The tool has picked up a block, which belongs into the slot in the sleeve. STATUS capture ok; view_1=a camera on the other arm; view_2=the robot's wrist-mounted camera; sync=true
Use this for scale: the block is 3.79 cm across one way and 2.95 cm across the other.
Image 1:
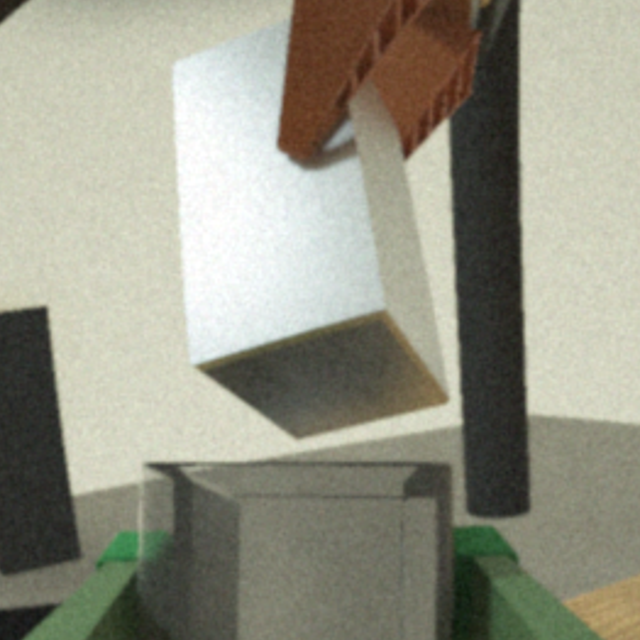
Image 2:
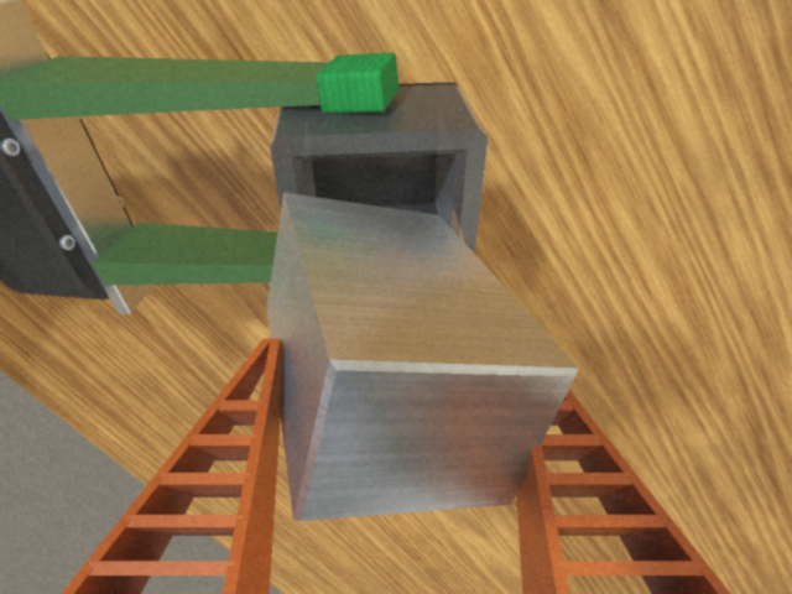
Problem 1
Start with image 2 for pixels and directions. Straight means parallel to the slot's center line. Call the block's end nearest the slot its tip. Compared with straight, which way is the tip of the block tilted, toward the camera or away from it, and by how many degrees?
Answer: Away from the camera, 8°
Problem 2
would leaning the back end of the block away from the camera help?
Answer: yes
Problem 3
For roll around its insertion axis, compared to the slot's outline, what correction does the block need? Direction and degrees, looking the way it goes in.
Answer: Counterclockwise 16°
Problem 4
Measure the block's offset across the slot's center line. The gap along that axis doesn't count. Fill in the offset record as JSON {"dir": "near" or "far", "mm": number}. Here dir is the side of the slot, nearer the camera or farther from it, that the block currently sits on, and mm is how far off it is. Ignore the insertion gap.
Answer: {"dir": "far", "mm": 3.8}
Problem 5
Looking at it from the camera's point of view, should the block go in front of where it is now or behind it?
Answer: front
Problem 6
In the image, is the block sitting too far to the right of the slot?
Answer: No
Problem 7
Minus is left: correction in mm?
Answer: 8.6 mm
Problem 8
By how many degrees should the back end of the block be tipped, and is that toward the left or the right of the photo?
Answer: 11°, toward the left.
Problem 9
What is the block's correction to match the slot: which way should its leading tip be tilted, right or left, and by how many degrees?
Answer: Right, 11 degrees
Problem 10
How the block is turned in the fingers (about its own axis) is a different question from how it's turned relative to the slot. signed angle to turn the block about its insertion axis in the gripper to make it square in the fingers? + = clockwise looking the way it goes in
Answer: -14°
